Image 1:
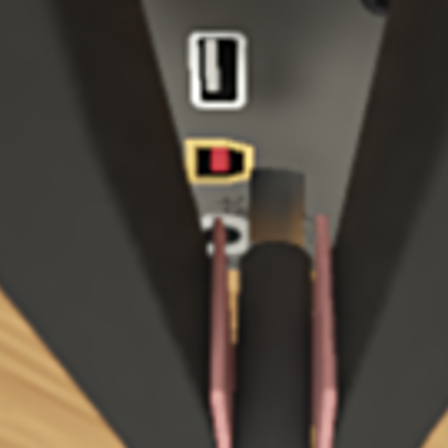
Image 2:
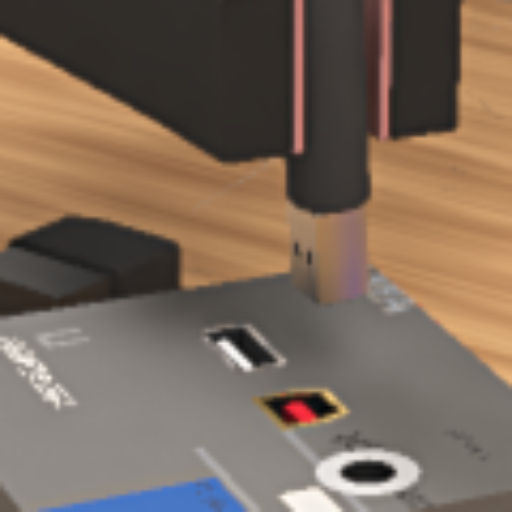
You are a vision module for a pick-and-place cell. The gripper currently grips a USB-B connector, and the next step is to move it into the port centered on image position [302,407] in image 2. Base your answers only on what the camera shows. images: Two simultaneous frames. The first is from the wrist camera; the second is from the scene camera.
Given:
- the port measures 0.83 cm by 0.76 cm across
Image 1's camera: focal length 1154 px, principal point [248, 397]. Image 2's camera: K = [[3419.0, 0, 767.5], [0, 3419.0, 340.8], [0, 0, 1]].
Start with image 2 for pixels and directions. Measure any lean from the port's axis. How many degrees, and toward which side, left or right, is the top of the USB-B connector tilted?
2 degrees, left
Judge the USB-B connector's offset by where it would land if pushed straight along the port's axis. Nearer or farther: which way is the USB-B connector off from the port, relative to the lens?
Farther
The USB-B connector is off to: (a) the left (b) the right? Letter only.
b
